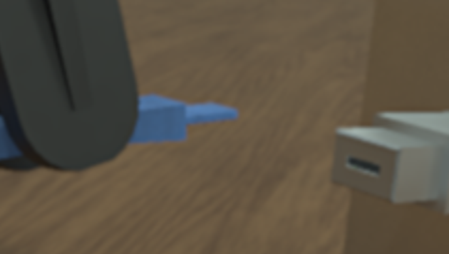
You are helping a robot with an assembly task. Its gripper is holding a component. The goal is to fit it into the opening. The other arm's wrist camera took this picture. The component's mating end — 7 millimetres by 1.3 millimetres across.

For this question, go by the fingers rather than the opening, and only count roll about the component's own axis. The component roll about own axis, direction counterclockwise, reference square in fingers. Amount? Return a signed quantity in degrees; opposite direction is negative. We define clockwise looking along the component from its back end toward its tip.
-10
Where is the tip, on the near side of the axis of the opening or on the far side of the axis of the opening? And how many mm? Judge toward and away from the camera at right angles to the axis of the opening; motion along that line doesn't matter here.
Far side, 7.7 mm
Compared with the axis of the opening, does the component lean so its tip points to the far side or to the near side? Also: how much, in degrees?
Near side, 6 deg
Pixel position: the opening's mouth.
(363, 165)
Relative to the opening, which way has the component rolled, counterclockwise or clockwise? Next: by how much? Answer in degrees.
Counterclockwise, 3 deg
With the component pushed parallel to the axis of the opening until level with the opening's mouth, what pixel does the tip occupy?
(327, 109)
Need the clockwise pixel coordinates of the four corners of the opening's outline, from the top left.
(347, 155), (379, 165), (378, 175), (346, 165)
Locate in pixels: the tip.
(224, 110)
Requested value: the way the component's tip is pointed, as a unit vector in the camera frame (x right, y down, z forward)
[0.76, -0.11, 0.64]
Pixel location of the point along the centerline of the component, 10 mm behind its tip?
(167, 117)
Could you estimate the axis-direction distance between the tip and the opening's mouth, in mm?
21.6 mm
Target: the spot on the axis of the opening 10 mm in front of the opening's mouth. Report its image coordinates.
(317, 168)
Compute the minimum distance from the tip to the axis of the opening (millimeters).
12.0 mm
